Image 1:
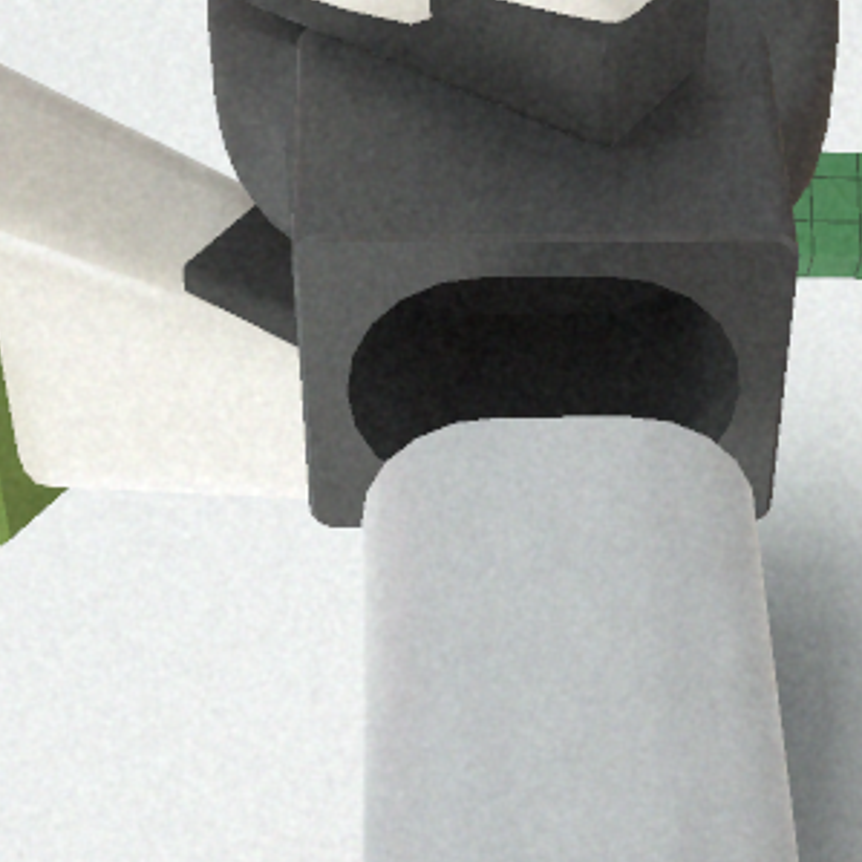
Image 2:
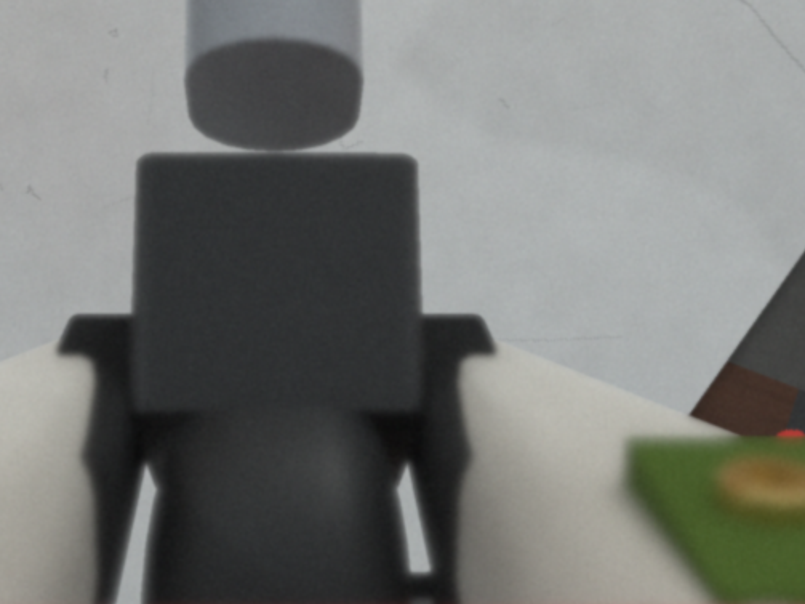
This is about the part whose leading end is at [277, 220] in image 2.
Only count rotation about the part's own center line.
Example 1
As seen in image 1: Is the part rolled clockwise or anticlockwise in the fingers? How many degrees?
0°
